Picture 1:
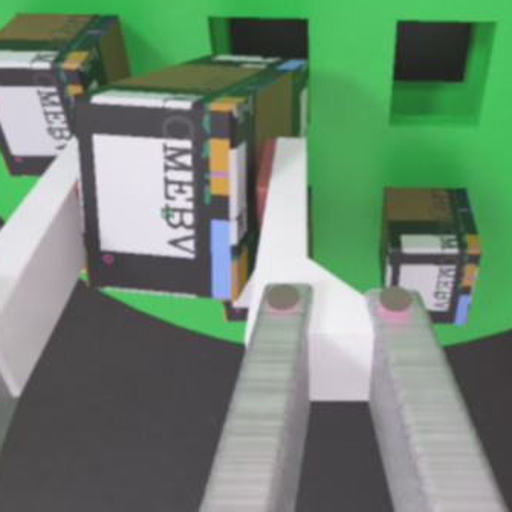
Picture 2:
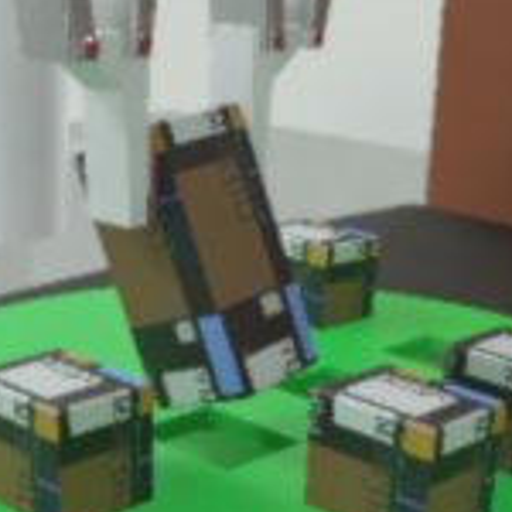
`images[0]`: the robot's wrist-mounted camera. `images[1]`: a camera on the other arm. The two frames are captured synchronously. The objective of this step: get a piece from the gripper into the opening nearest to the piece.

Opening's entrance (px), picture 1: (261, 73)
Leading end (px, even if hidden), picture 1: (258, 119)
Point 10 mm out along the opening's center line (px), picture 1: (257, 90)
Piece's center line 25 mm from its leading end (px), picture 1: (232, 140)
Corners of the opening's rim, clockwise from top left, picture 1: (206, 16), (308, 18), (310, 124), (220, 123)
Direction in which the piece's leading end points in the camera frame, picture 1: [0.11, -0.25, 0.96]
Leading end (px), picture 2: (237, 387)
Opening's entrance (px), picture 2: (217, 436)
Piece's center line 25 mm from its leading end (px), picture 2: (207, 294)
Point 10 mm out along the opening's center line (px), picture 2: (218, 400)
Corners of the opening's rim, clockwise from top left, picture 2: (133, 430), (208, 405), (303, 442), (227, 471)
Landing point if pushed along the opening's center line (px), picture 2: (235, 442)
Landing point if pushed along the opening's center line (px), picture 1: (264, 91)

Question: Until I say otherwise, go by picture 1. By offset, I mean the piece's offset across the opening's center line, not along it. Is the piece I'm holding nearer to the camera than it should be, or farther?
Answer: It's farther than it should be.

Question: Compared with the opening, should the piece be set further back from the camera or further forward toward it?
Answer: Further forward

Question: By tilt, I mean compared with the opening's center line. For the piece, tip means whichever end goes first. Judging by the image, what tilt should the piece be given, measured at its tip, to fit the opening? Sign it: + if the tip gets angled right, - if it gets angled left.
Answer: -12°

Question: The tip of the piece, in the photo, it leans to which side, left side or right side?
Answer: right

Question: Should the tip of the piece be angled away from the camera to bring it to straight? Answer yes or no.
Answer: no

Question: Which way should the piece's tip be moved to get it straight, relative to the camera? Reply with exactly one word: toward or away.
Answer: toward

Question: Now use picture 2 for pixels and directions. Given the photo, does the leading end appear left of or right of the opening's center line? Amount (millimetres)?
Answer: 5 mm right

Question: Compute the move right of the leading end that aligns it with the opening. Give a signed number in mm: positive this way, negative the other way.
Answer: -5
